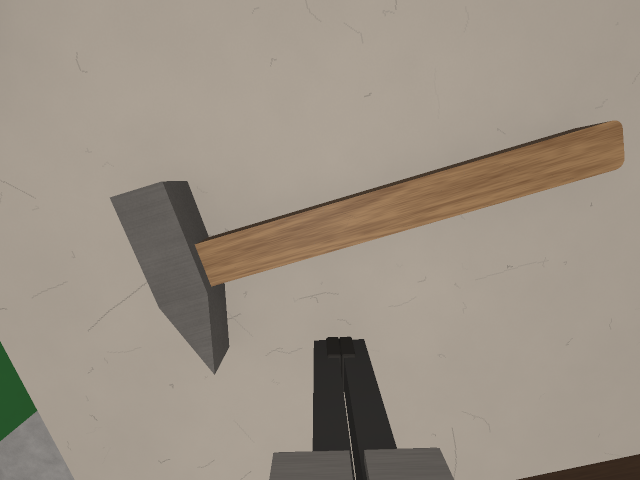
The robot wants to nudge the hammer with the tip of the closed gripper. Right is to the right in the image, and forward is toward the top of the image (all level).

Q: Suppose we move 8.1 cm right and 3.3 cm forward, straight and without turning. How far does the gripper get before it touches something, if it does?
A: All the way
